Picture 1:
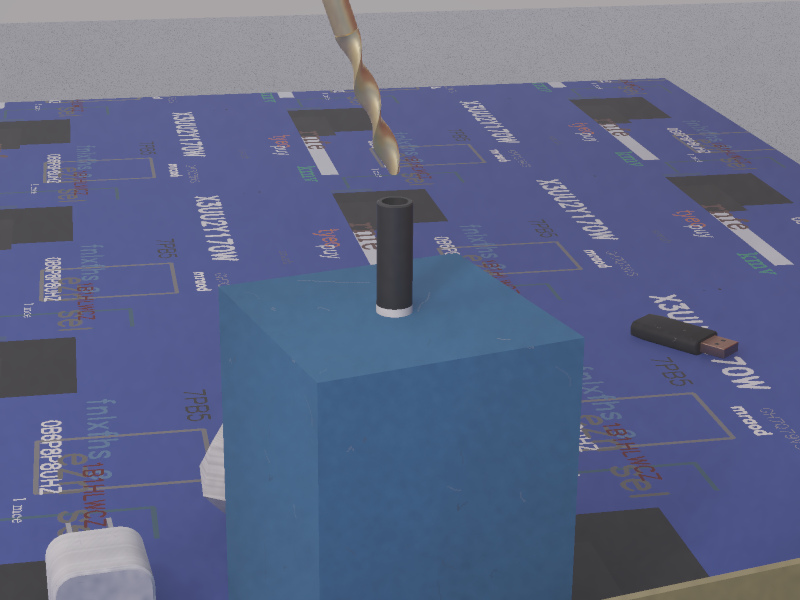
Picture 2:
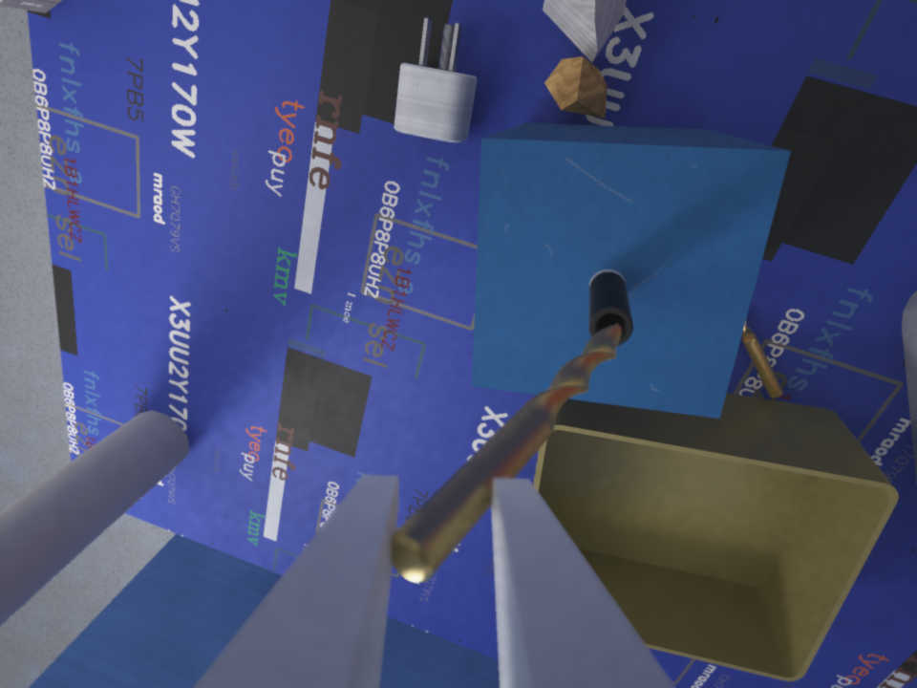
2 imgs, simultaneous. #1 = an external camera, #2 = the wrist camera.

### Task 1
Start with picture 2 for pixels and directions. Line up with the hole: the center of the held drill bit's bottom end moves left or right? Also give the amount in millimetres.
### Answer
0.4 mm left
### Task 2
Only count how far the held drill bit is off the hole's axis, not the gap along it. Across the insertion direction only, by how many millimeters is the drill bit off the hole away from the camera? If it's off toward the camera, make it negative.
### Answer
-1.2 mm
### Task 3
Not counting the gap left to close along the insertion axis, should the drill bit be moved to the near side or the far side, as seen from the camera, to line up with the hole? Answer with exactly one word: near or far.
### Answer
far
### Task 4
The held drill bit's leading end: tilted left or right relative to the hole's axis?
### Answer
Right
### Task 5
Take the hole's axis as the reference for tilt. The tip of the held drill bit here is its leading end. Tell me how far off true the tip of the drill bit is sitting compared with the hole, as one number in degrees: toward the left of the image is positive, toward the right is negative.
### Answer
-20°
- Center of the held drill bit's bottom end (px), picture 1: (393, 170)
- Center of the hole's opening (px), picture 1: (395, 201)
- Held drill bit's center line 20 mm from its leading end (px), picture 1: (371, 104)
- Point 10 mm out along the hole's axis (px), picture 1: (395, 165)
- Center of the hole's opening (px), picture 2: (610, 328)
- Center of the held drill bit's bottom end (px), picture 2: (613, 337)
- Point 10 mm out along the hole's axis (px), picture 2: (612, 345)
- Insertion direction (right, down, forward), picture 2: [0.22, -0.40, 0.89]
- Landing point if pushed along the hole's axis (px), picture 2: (612, 323)
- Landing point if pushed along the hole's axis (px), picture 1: (393, 199)
